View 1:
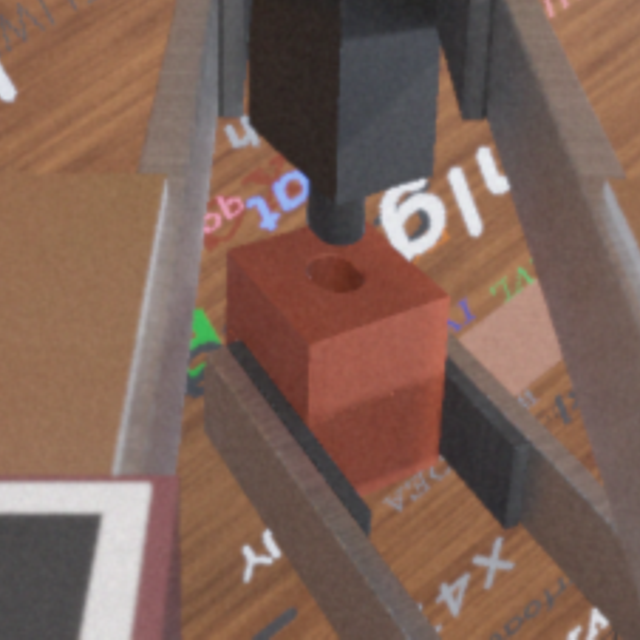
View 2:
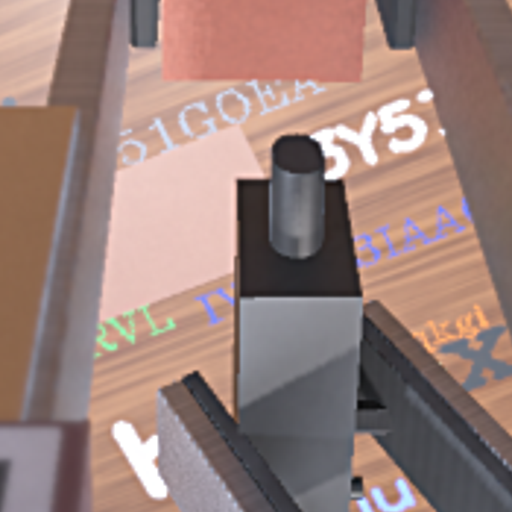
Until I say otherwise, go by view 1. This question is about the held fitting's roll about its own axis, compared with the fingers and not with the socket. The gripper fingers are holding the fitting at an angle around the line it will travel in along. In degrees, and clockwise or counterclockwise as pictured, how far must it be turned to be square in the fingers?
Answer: 29 degrees, clockwise
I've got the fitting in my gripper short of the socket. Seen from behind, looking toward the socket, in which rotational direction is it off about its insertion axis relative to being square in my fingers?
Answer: Counter-clockwise
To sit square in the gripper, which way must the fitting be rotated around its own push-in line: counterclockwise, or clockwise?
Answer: It must be rotated clockwise, by 29 degrees.
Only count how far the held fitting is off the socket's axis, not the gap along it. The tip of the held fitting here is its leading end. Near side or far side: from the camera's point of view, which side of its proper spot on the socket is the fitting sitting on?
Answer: Near side
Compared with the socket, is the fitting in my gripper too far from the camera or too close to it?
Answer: It's too close to the camera.
